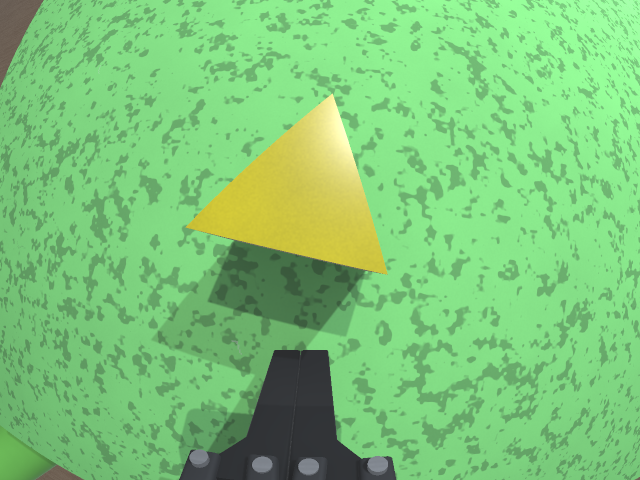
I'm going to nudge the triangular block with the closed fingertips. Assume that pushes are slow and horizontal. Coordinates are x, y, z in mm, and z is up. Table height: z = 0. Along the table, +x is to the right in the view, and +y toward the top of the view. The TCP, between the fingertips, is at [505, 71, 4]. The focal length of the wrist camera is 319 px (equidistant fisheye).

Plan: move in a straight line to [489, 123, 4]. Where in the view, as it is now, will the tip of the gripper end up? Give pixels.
[259, 231]

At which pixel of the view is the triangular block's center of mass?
[305, 209]

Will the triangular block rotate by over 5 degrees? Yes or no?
Yes
